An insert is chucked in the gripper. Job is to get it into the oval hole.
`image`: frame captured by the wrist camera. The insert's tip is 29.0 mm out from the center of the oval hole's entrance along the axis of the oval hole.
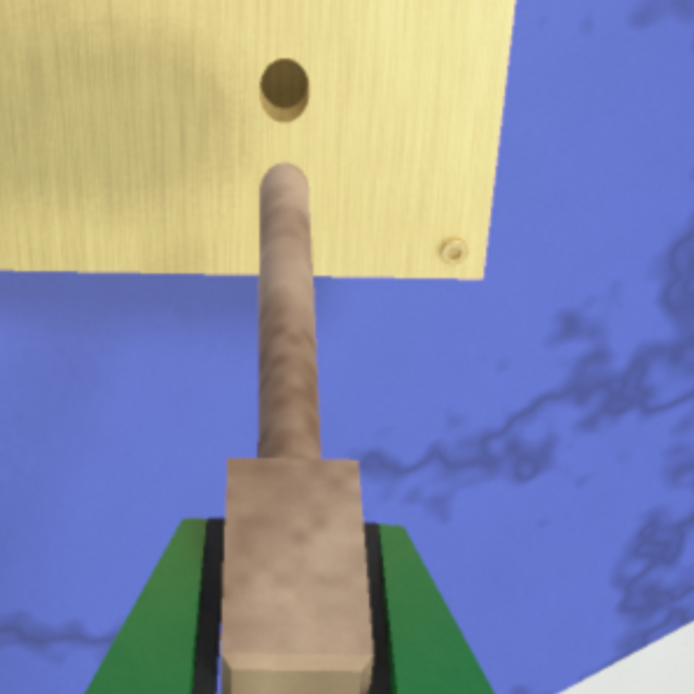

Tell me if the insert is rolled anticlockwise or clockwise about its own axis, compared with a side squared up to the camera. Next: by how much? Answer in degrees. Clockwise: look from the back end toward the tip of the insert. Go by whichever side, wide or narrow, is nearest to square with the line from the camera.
3° clockwise
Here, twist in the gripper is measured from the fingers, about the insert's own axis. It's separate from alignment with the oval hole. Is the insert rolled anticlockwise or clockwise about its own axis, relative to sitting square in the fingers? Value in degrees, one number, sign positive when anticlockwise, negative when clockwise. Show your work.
Across its tip, its midline runs from [259, 191] to [308, 192]
Square in the fingers, that would run from [259, 191] to [308, 192]
So it's rolled about 0°
So: 0
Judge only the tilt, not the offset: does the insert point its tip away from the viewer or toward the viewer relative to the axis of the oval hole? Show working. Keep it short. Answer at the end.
If it were straight, the insert would be seen about 25° from end-on
It's seen about 32° from end-on
Its back end leans 32 - 25 = 7° away from the viewer, so its tip points toward the viewer
So: toward
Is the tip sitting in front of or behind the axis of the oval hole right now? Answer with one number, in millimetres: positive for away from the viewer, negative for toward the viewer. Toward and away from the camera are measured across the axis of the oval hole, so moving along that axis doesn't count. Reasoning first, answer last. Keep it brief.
Tip at [284, 192], oval hole at [284, 91]
Gap along the axis ≈ 29.0 mm
Pushed straight in, it lands at [284, 114]
Its miss has a component of 23.9 px away from the viewer
Scale that way ≈ 6.06 px/mm
Offset = 23.9 / 6.06 = 3.9 mm
So: 3.9
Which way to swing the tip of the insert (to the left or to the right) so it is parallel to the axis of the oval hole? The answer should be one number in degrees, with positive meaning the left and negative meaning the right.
-1
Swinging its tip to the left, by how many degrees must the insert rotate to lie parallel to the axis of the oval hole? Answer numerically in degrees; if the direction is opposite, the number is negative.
-1
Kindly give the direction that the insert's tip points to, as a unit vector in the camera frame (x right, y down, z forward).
[-0.01, -0.65, 0.76]
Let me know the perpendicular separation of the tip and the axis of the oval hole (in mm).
3.9
